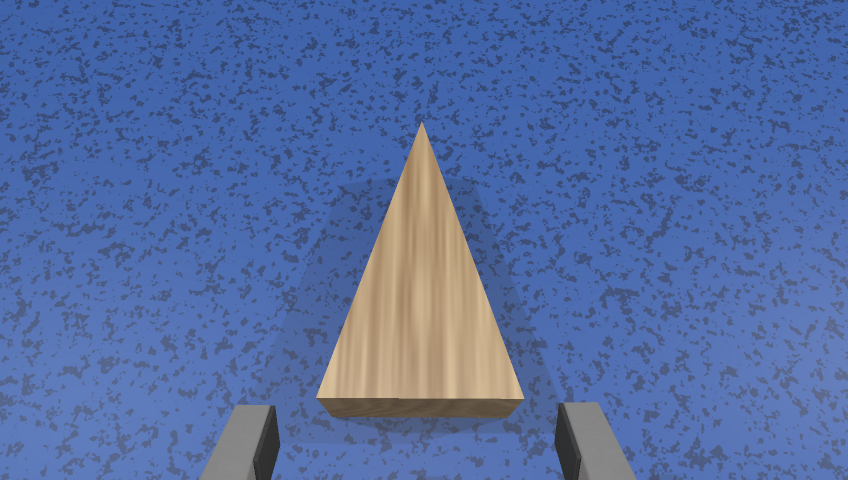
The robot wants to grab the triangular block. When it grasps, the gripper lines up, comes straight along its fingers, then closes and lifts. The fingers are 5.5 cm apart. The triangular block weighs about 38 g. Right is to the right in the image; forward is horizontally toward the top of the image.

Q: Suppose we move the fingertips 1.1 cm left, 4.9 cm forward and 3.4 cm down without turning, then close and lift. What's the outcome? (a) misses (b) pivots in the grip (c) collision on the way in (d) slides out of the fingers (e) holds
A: c

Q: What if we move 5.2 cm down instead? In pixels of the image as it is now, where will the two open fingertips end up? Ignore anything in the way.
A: (318, 452) and (516, 450)

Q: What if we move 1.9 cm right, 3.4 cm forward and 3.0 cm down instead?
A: (388, 310) and (593, 308)
